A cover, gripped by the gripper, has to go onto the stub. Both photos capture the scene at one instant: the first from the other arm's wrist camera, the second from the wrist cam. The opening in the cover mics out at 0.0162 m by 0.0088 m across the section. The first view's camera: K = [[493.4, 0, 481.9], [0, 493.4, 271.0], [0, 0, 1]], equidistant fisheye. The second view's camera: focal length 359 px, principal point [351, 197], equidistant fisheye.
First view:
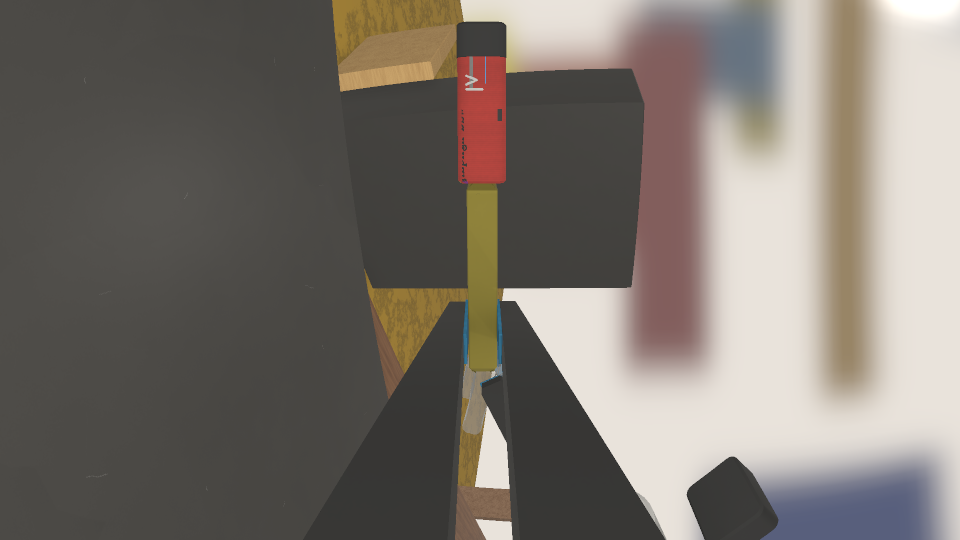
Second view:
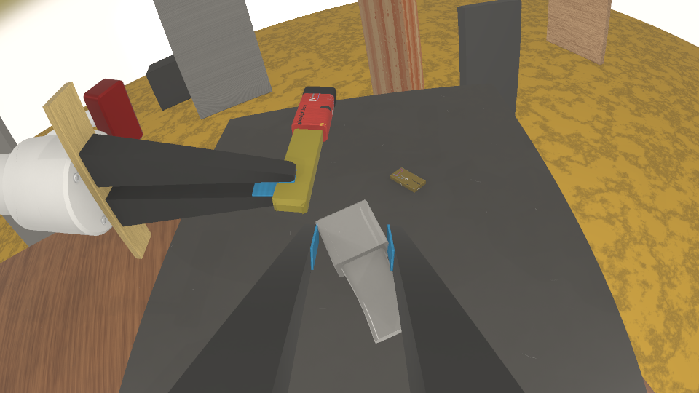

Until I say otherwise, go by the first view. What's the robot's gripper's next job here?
Tilt the cover's tail end 8° right and 28° towards the camera, pivoting on its leading end. Roll it 10° clockwise, as seen from its tail end. Move the cover 3 mm left and 25 mm towards the camera. Then slide it straight on.

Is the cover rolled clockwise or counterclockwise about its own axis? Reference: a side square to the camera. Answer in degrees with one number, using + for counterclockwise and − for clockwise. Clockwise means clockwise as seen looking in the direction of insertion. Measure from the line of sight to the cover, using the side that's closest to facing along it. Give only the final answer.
0

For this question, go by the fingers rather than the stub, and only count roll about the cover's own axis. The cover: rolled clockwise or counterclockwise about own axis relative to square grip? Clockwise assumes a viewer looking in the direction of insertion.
Counterclockwise

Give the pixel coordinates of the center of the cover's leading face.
[492, 346]

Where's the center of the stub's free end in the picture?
[482, 362]

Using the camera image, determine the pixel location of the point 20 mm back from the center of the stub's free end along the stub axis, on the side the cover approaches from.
[483, 416]

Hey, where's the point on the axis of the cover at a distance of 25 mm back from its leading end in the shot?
[483, 383]

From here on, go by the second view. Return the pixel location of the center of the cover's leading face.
[343, 218]

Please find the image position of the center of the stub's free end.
[288, 208]

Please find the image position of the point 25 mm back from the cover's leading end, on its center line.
[367, 269]

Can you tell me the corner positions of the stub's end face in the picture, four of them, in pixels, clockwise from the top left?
[272, 202], [303, 204], [305, 214], [274, 212]

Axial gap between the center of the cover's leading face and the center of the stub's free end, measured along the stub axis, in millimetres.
6 mm

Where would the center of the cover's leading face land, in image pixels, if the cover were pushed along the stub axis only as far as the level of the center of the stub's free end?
[344, 207]

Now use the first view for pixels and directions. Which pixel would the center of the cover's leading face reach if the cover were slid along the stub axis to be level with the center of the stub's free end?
[492, 330]

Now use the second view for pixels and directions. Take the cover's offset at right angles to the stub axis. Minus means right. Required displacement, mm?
24 mm
